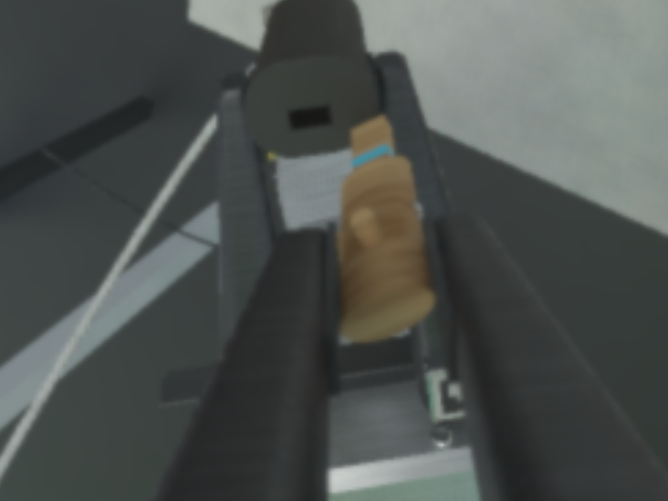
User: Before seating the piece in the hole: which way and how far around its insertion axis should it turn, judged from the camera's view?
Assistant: clockwise 19°
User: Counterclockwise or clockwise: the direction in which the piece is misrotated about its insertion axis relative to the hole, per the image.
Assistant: counterclockwise
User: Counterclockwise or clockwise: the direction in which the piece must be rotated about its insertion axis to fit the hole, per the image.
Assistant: clockwise
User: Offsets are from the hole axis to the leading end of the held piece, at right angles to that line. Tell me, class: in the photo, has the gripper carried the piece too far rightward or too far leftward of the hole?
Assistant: It has carried it too far rightward.
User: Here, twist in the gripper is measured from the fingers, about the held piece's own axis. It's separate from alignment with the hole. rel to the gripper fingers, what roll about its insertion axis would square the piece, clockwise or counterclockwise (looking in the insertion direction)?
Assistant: clockwise
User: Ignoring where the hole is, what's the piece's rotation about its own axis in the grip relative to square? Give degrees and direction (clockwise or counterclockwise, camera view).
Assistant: 21° counterclockwise
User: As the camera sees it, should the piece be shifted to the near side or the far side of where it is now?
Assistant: the near side
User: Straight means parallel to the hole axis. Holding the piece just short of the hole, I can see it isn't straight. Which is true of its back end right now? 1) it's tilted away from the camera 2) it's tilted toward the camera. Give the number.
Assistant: 1
